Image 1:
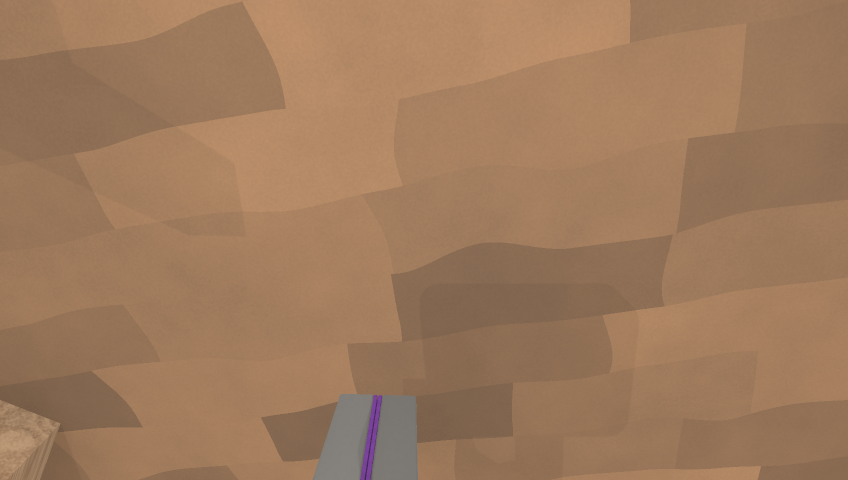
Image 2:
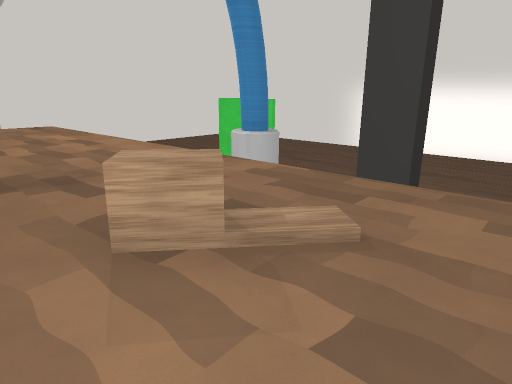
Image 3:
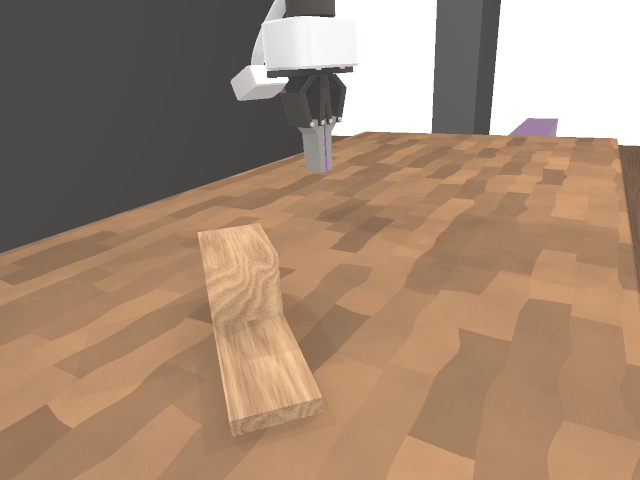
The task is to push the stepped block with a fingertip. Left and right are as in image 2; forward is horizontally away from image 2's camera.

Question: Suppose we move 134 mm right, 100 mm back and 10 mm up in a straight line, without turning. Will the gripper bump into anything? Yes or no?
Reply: No
